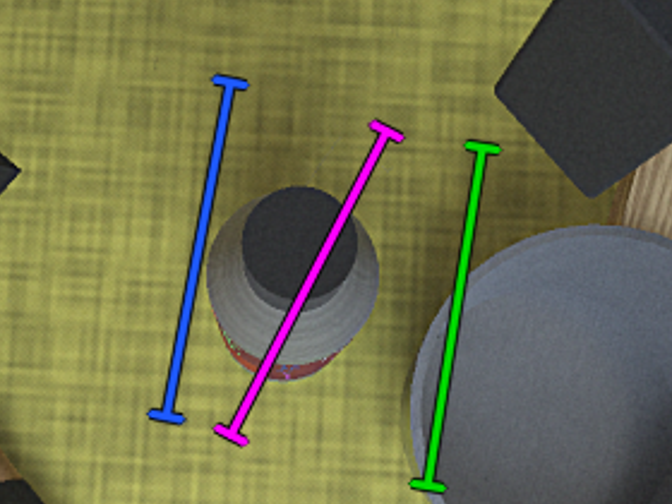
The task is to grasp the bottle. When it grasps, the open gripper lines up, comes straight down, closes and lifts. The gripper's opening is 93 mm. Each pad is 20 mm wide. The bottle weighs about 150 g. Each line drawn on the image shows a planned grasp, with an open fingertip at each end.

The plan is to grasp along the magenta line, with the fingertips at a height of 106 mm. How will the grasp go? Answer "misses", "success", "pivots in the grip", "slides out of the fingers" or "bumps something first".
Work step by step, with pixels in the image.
Open fingertips: [230, 435] and [386, 131]
Way in: clear.
The fingers overlap it by 24 mm from their tips.
Width at the pads: 30 mm
Once gripped, the pads press on it about 30° from head-on.
Weight: about 150 g
Center of mass: [288, 296], 5 mm horizontally from the middle of where it's gripped
The pads can hold that.
Answer: success
